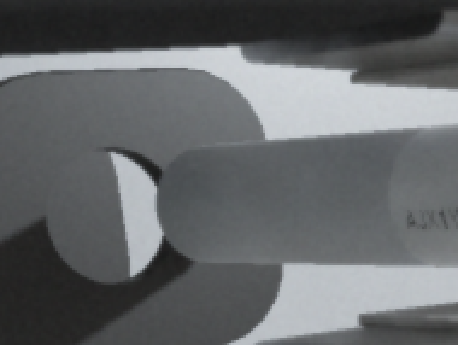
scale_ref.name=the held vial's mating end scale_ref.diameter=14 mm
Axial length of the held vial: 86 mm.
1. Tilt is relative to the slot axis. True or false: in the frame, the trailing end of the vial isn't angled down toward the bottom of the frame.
False
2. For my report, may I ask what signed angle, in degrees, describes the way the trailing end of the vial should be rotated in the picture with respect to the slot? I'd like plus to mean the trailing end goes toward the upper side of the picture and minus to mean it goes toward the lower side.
+4°
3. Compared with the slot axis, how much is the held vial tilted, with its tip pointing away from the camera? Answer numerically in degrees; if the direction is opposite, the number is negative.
1
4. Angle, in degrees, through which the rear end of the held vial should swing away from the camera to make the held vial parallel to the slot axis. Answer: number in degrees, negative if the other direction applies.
1
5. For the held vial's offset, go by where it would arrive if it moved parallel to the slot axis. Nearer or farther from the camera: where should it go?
nearer
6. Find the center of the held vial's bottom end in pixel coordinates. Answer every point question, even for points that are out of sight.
[206, 203]
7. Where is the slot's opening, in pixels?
[116, 215]
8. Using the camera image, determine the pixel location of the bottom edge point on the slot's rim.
[127, 282]
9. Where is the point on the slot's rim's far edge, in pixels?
[179, 206]
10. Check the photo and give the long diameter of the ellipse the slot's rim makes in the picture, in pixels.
138
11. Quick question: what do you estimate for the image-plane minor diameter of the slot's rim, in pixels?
132
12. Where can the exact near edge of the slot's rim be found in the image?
[47, 225]
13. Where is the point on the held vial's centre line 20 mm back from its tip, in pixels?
[308, 200]
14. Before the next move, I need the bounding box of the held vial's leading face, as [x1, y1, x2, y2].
[156, 151, 253, 256]
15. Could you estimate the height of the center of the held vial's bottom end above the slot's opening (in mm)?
5
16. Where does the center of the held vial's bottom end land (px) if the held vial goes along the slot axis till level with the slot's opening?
[185, 206]
